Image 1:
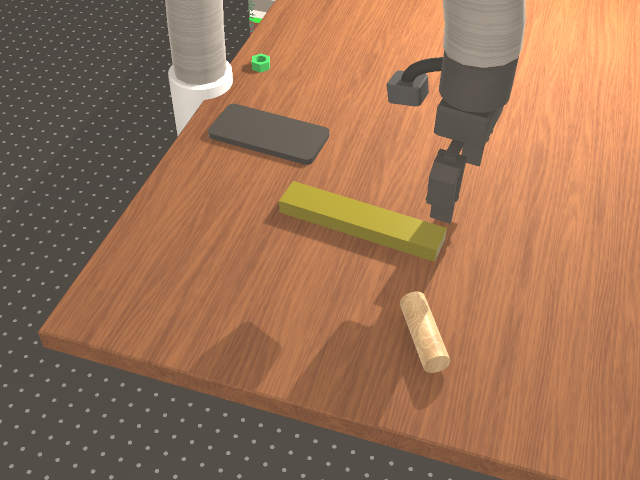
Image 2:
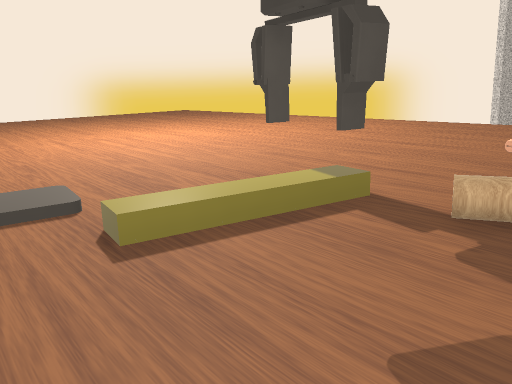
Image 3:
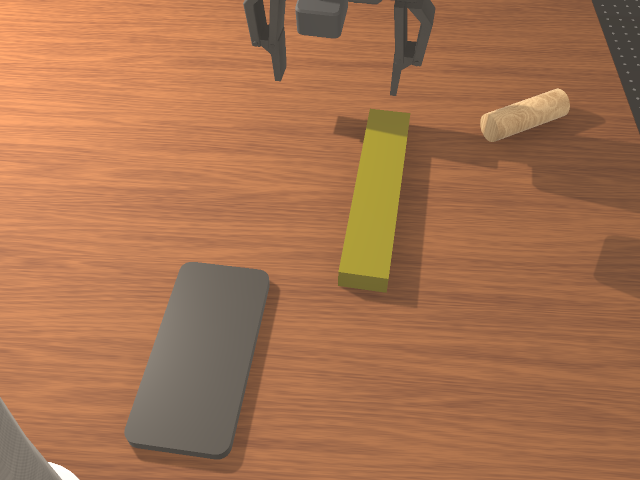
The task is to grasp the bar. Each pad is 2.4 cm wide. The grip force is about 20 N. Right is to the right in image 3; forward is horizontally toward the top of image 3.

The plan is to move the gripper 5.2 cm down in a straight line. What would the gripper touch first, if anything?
The bar
